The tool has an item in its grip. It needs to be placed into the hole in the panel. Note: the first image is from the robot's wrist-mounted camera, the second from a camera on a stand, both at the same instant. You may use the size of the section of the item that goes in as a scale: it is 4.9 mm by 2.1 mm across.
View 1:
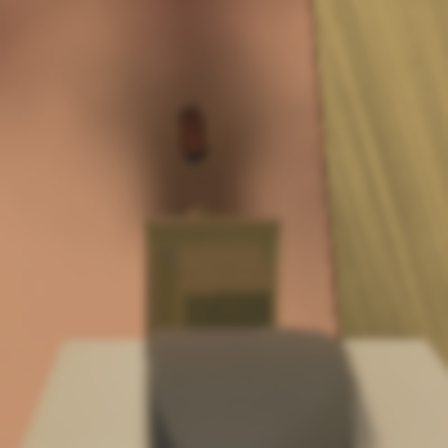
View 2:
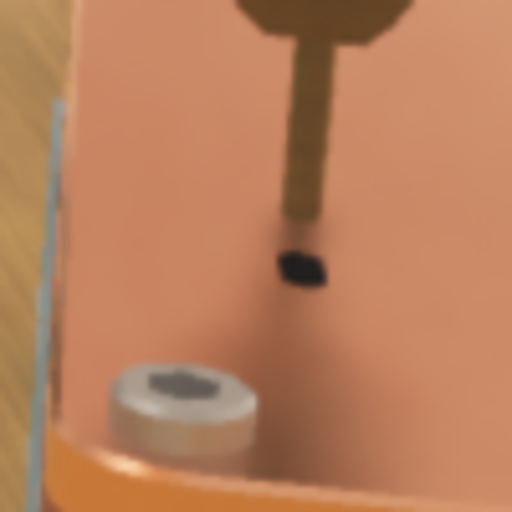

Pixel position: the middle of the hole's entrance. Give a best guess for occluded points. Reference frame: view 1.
(192, 134)

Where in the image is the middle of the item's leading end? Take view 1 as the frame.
(198, 233)

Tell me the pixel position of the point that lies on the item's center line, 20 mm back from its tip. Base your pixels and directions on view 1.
(215, 316)

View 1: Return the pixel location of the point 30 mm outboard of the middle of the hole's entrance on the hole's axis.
(207, 245)

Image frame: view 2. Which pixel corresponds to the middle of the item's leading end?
(302, 207)

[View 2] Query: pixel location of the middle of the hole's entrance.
(302, 269)

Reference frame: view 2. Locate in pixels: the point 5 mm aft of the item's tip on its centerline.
(310, 107)

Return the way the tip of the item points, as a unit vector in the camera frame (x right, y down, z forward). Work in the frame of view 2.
[-0.12, 0.85, 0.51]

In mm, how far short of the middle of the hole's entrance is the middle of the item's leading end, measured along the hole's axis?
0 mm

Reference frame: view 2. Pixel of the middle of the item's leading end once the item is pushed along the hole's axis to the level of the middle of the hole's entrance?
(301, 211)

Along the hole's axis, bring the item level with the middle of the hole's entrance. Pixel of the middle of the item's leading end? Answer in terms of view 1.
(198, 232)

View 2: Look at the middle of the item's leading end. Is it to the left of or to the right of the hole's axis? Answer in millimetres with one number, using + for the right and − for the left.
0

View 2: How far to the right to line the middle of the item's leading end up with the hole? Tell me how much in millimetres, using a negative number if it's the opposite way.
0

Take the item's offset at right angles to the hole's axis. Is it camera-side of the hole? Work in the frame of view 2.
No.

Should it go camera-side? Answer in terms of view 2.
Yes.

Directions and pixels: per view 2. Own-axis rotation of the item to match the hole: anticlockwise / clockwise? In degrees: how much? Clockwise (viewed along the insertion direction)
Anticlockwise, 5.4°

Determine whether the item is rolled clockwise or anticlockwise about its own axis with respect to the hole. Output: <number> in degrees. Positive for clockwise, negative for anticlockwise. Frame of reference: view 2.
5.4

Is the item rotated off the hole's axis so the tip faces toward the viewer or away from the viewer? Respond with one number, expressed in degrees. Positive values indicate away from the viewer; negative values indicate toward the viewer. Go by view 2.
-0.1

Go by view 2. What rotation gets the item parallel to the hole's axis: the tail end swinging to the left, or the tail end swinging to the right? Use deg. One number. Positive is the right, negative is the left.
1.5
